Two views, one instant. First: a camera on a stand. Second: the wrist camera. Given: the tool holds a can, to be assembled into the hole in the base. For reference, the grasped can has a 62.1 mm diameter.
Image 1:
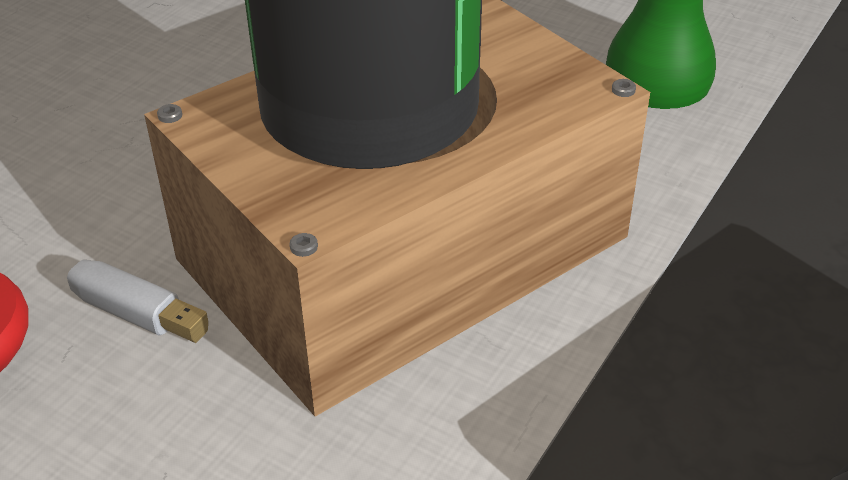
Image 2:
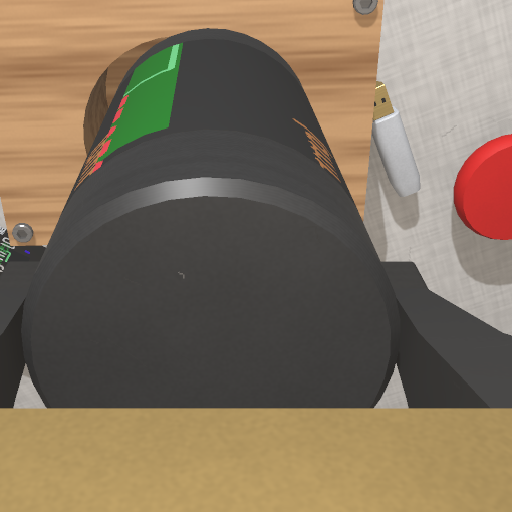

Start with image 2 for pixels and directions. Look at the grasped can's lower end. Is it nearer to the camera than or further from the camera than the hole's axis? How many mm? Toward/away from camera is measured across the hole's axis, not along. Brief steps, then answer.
Image 2: leading end at (210, 130), hole at (182, 139)
Image 1: leading end at (369, 105), hole at (388, 98)
Let g be the gap along the axis, d the offset away from image 2's camera, and s the offset to the right in image 2
s ≈ 8.7 mm
In image 2 it looks -3.5 mm out along the axis: 0.33 g + 0.94 d - 0.06 s = -3.5
In image 1 it looks -2.0 mm out along the axis: 0.82 g + 0.49 d - 0.28 s = -2.0
Solving: g = 3.1 mm, d = -4.2 mm
Final answer: 4.2 mm nearer
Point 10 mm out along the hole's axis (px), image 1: (387, 68)
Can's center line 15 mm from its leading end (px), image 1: (367, 60)
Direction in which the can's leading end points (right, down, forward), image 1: [0.01, 0.74, 0.67]
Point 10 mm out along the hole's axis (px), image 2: (181, 149)
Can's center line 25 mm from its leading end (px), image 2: (210, 159)
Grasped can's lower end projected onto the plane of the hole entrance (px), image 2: (210, 127)
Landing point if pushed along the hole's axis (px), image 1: (370, 114)
